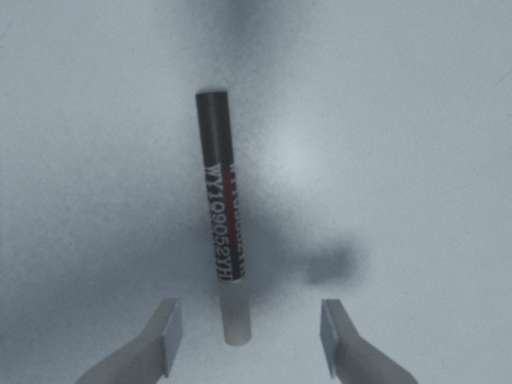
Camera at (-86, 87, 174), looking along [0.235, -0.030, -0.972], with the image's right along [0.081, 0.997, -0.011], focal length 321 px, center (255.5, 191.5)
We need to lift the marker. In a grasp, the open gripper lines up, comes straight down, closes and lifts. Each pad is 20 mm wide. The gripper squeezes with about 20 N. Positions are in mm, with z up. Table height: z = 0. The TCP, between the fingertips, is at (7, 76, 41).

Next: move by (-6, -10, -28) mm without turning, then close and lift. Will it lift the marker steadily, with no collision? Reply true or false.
false
